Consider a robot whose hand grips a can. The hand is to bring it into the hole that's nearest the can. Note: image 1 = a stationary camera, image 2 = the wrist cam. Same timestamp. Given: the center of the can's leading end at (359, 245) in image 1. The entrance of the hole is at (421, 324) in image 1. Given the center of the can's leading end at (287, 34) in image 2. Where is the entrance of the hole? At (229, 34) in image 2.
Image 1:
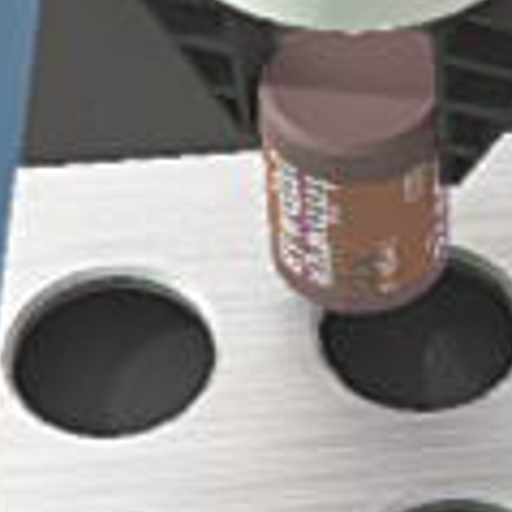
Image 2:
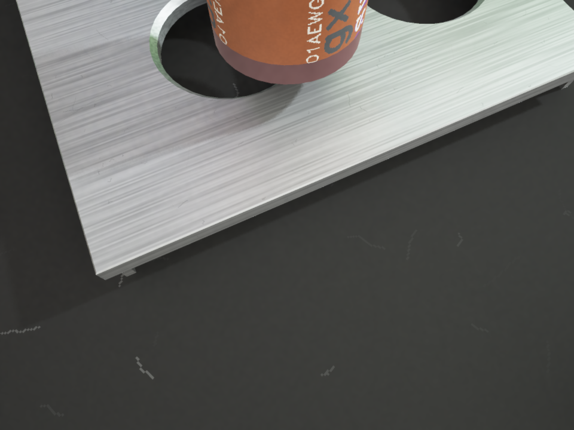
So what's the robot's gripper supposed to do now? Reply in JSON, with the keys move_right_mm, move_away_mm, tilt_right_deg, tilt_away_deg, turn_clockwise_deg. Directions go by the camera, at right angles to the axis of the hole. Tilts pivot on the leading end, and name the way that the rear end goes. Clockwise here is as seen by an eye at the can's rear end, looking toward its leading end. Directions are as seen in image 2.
{"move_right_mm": -18.2, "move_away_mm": 12.1, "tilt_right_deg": 0, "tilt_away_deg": -3, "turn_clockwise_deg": 0}
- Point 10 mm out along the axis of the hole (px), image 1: (422, 296)
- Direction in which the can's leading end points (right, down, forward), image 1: [0.02, 0.75, 0.66]
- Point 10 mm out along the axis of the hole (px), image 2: (225, 9)
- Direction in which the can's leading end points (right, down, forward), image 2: [0.00, 0.43, 0.90]
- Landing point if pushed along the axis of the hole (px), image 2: (287, 58)
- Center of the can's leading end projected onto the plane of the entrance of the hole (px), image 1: (359, 273)
